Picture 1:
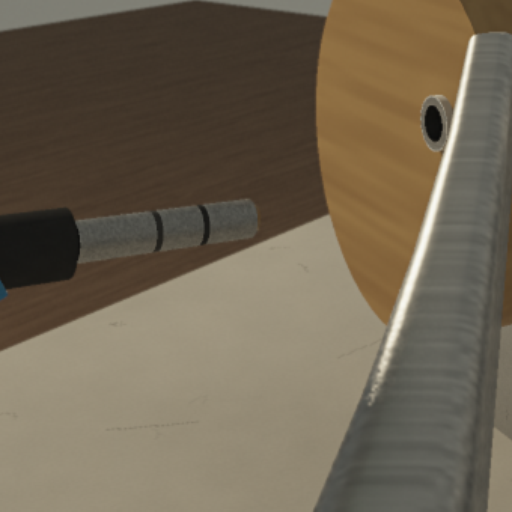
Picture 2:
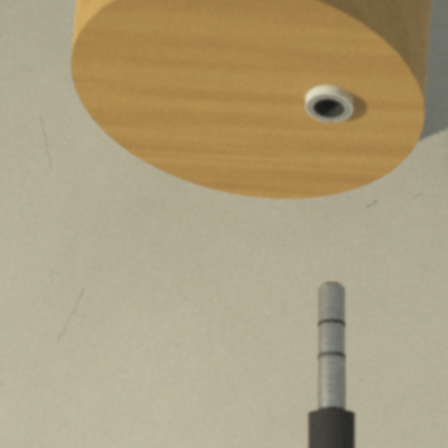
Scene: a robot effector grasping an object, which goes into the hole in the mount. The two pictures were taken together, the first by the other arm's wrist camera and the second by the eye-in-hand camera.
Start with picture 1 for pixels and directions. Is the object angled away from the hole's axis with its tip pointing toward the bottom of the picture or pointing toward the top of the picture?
Down
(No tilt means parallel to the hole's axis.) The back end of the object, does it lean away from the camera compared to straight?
No
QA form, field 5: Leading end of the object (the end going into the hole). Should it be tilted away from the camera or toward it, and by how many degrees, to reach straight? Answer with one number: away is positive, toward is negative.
-5°
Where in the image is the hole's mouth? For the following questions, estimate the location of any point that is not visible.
[433, 123]
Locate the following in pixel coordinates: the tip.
[254, 217]
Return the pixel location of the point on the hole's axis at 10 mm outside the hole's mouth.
[383, 130]
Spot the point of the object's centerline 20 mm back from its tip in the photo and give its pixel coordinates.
[133, 234]
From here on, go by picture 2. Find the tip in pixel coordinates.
[331, 285]
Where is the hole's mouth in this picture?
[328, 108]
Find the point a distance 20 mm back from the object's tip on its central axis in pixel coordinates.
[331, 370]
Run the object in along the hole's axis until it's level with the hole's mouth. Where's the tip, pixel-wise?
[341, 138]
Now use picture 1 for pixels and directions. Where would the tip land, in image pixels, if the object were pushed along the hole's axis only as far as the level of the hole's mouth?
[440, 186]
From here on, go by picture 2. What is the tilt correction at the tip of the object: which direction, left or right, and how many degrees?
Right, 4°
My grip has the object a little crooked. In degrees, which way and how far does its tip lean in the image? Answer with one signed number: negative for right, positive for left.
4°
